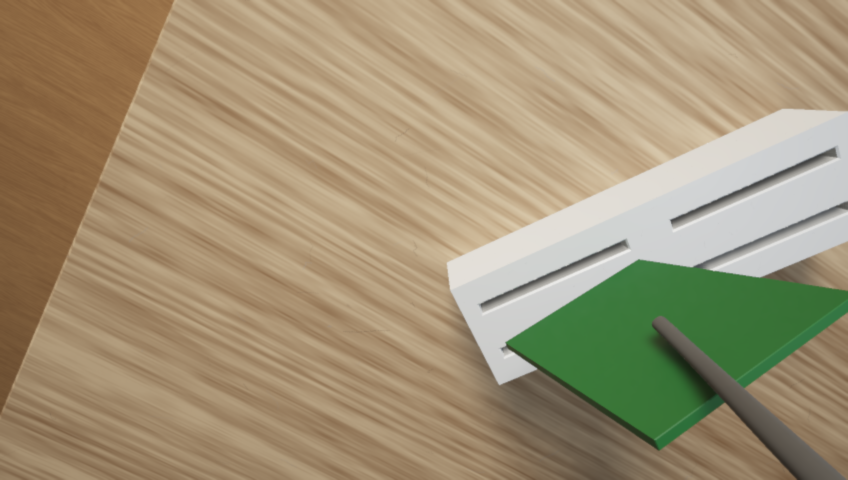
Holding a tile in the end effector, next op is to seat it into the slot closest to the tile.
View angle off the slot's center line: 26 degrees
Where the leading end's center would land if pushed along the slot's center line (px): [562, 284]
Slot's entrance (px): [552, 277]
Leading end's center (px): [575, 302]
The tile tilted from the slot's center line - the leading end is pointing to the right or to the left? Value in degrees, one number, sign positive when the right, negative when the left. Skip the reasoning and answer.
-15
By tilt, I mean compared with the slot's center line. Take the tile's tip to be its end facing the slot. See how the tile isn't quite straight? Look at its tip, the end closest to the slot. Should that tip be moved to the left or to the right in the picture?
Right
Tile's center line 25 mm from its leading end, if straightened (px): [597, 333]
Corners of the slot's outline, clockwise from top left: [478, 305], [625, 240], [629, 249], [482, 313]
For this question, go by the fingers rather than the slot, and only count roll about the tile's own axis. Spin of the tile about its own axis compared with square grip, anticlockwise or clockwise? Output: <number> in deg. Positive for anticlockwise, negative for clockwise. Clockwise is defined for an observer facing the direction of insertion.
-23
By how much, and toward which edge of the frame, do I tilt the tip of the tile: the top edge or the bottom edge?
13° toward the top edge
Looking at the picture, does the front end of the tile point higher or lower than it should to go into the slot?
lower
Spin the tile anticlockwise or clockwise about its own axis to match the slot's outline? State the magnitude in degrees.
1 degree anticlockwise
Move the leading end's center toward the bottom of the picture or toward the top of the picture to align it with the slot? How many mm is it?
3 mm up
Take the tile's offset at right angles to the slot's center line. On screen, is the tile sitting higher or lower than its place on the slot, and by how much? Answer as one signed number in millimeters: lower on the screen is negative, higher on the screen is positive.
-3 mm
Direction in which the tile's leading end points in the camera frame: [-0.26, -0.07, 0.96]
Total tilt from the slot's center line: 20 degrees
